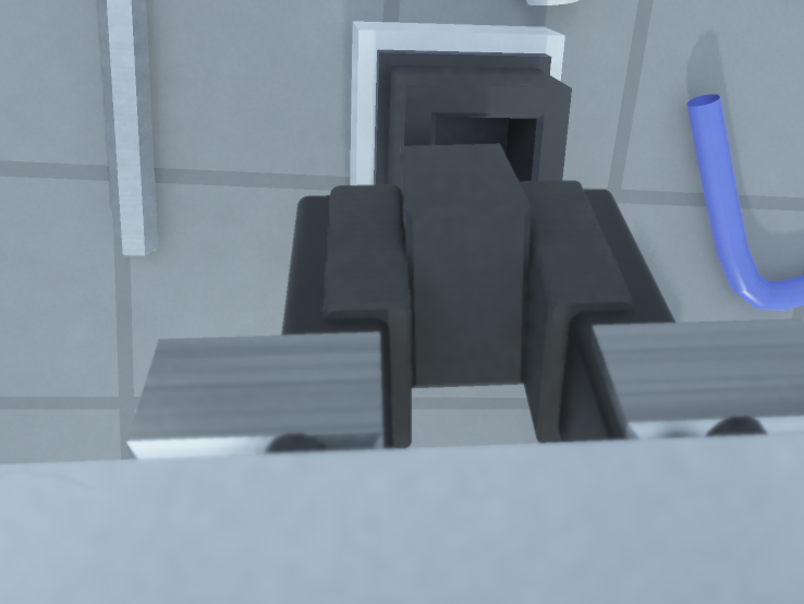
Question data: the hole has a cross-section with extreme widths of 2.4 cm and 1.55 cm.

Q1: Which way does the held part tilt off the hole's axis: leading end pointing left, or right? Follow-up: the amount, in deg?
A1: 6° right
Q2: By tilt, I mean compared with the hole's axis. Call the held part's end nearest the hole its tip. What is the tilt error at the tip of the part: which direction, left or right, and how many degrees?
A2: Right, 6°
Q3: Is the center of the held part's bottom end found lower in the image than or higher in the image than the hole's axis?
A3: Lower
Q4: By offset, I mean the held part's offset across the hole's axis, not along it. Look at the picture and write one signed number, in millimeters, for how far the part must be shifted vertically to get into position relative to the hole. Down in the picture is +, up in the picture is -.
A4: -0.6 mm
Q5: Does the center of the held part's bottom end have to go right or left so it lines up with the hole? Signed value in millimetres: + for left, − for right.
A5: -6.7
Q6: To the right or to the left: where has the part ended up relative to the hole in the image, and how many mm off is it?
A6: To the left, 6.7 mm
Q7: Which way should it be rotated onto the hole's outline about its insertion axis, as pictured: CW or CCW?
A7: CW
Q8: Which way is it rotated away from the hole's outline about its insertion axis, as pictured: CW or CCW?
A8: CCW
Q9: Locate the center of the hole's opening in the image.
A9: (482, 196)
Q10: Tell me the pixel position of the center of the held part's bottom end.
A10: (450, 219)
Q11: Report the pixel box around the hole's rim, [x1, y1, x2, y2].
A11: [429, 118, 538, 269]
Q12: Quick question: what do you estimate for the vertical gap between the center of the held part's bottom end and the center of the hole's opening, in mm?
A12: 8.6
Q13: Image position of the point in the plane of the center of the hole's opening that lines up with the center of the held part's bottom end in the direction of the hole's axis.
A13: (439, 202)
